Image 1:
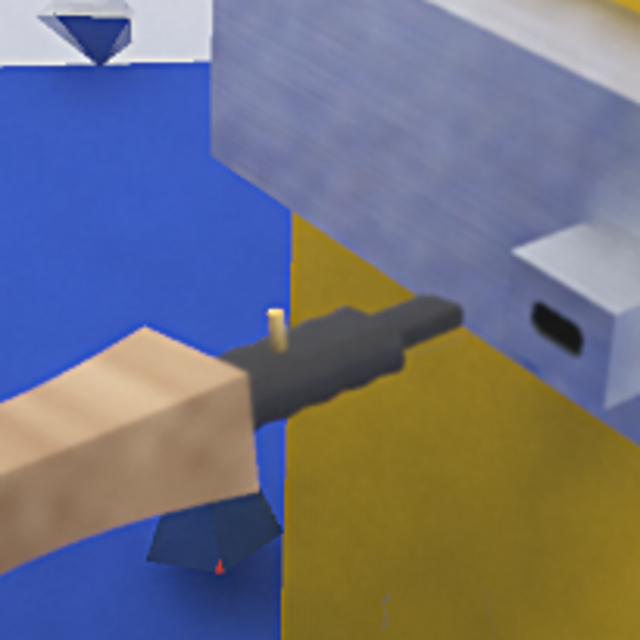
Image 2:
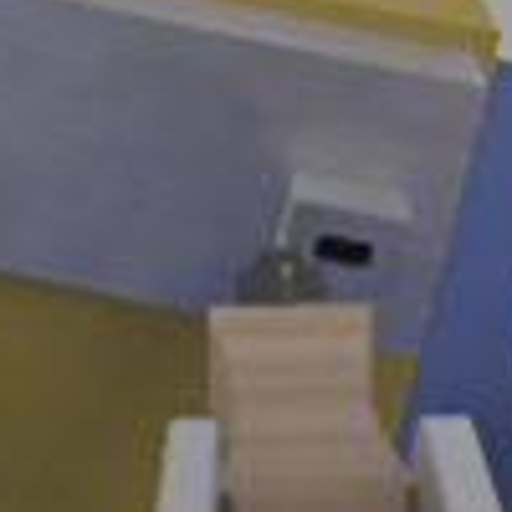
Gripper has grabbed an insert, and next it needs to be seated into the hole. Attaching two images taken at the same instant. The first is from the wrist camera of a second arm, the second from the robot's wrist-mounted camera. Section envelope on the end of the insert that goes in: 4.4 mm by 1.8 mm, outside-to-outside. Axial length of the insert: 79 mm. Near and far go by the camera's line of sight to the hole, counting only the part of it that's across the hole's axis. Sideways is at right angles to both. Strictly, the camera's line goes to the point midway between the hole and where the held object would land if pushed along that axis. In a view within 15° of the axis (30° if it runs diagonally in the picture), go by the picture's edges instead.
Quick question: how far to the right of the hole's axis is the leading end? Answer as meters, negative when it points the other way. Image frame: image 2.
-0.006

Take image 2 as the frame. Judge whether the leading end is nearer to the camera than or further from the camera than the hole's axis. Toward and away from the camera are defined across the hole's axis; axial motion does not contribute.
Nearer

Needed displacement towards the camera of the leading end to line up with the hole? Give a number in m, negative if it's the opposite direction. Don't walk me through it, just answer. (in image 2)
-0.002

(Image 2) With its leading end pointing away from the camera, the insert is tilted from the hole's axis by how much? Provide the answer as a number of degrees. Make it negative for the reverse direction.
1

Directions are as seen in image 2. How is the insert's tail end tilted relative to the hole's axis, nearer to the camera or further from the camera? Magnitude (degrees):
1° nearer

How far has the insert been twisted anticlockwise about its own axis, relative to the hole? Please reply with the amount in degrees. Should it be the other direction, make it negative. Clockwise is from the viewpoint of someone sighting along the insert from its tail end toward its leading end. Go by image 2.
12

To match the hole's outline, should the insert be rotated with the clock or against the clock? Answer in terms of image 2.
with

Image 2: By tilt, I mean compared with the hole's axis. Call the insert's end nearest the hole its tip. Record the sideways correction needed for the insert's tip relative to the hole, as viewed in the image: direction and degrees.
Right, 2°
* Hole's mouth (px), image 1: (556, 329)
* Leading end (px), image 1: (445, 309)
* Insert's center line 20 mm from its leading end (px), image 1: (237, 391)
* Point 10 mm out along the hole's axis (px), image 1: (457, 371)
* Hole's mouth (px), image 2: (343, 252)
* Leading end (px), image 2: (276, 256)
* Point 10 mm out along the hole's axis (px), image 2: (348, 292)
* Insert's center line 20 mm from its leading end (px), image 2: (288, 341)
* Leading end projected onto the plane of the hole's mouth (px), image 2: (276, 234)
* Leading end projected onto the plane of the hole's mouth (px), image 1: (499, 287)
